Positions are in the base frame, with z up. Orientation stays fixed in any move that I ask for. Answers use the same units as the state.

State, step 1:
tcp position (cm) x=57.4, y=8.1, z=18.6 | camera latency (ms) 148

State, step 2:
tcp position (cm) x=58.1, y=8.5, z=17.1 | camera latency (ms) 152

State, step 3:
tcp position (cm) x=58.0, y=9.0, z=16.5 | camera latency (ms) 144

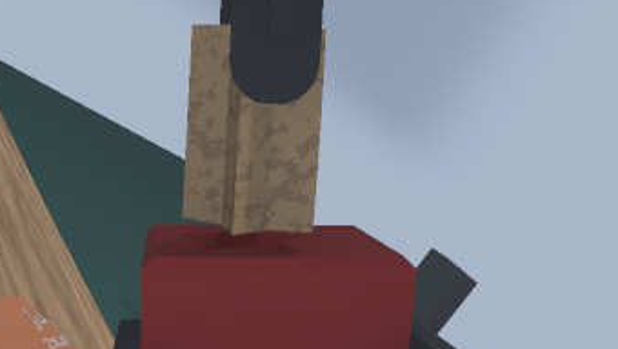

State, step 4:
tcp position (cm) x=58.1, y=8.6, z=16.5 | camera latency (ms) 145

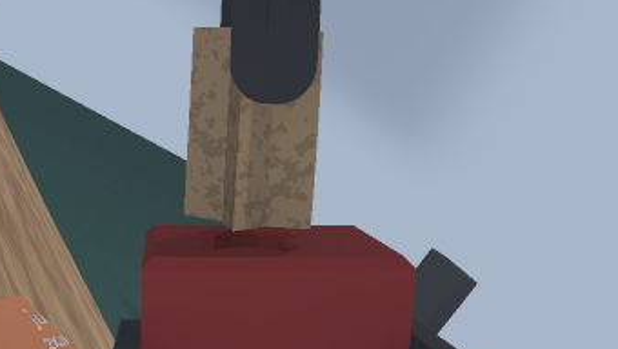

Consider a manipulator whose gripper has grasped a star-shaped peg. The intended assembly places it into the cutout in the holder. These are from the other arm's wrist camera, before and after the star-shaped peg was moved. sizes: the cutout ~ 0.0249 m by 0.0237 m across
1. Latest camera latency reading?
145 ms

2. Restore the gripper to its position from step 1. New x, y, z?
x=57.4, y=8.1, z=18.6

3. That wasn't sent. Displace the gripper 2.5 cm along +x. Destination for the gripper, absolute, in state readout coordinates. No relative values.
x=60.6, y=8.6, z=16.5
